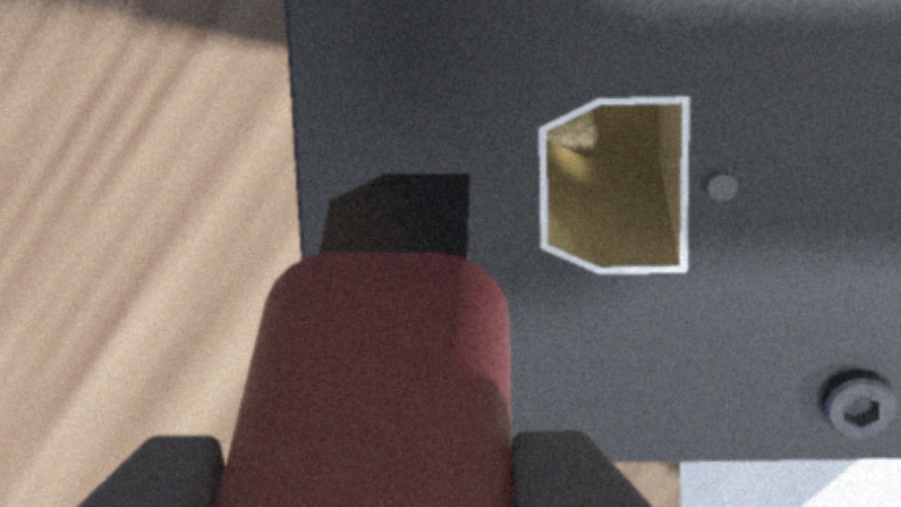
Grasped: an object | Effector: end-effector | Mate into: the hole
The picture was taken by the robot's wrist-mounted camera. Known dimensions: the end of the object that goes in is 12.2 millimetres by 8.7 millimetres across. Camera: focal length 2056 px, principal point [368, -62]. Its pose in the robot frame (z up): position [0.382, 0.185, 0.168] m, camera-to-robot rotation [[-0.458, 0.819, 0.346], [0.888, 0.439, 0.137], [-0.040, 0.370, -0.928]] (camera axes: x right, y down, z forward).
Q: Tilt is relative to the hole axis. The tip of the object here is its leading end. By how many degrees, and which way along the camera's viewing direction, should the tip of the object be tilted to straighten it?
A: 6° toward the camera
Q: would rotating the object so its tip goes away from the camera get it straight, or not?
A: no
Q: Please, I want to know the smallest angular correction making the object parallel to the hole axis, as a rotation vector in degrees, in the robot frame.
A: [-4, 5, 0]
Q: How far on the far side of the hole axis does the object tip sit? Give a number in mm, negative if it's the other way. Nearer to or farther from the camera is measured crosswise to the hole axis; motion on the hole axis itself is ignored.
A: -3.0
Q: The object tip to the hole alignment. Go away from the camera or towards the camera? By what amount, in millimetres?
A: 3.0 mm away
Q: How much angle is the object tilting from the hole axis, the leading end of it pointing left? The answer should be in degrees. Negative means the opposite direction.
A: -1
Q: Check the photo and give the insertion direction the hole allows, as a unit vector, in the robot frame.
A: [0.00, 0.00, -1.00]
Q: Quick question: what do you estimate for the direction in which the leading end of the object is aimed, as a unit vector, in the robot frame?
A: [0.08, 0.06, -0.99]
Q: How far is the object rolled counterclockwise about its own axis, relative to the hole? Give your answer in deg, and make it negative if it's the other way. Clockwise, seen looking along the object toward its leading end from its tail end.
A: -1
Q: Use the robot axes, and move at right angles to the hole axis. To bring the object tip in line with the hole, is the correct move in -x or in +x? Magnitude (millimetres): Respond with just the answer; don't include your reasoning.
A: 4.8 mm -x
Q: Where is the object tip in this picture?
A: [401, 262]
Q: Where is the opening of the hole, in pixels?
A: [613, 187]
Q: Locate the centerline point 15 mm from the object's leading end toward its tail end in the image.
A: [389, 378]
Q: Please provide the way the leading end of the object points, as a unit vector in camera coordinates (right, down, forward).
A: [0.06, -0.28, 0.96]
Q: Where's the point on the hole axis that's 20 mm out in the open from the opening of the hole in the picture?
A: [637, 348]
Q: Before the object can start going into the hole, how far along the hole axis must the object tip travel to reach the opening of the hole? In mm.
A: 14.1 mm
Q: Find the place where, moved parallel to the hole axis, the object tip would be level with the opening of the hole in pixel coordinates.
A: [406, 156]
